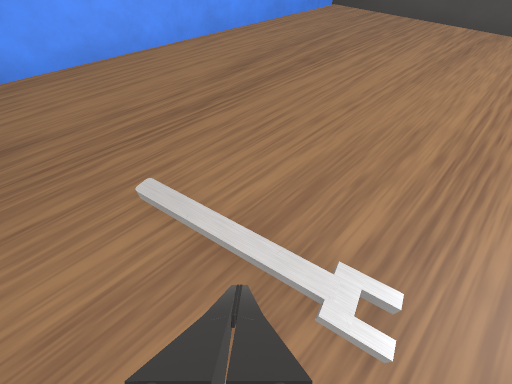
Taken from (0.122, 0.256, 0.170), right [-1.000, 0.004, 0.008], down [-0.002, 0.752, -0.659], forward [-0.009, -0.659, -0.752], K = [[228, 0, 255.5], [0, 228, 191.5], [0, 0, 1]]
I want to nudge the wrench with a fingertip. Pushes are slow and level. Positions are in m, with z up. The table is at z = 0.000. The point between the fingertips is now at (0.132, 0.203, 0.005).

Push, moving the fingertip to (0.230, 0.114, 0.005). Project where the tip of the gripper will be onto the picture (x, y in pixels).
(140, 193)

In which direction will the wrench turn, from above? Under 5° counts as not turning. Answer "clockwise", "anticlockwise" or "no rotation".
no rotation
